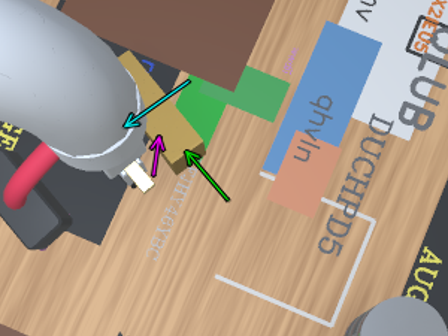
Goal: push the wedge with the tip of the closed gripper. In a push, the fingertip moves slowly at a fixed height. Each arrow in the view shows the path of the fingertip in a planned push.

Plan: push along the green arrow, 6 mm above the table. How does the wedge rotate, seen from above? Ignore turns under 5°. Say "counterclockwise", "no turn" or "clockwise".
no turn
